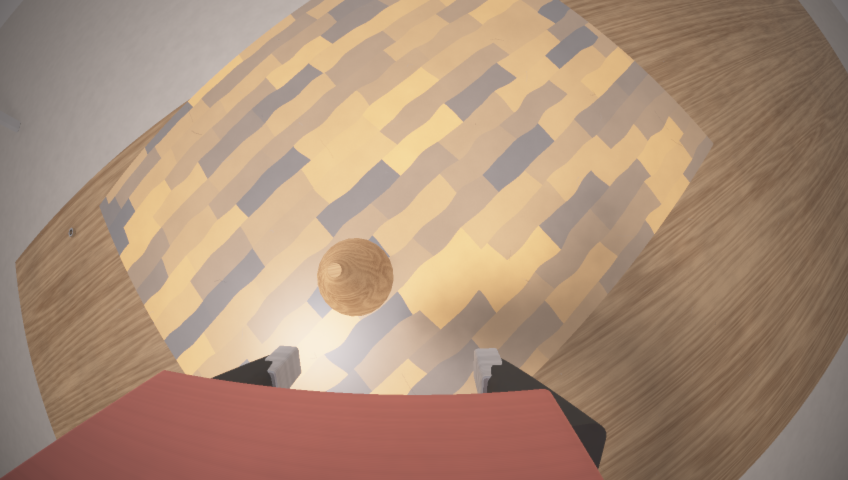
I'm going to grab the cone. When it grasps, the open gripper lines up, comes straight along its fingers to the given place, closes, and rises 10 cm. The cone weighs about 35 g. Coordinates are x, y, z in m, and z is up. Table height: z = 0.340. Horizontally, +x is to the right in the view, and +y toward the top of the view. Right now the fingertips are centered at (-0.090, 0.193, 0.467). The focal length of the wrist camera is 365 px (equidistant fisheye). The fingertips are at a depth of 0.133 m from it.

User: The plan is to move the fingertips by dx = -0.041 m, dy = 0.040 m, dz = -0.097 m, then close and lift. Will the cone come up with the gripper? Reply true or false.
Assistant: true

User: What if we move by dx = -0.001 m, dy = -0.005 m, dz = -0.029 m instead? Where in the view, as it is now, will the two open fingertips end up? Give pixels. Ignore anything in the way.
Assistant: (319, 361) and (464, 363)

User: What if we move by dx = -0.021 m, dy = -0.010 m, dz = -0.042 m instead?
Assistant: (291, 363) and (421, 368)

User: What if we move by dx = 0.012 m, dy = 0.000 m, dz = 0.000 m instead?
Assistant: (329, 362) and (505, 362)

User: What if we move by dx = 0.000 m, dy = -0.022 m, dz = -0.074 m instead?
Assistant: (344, 377) and (459, 378)
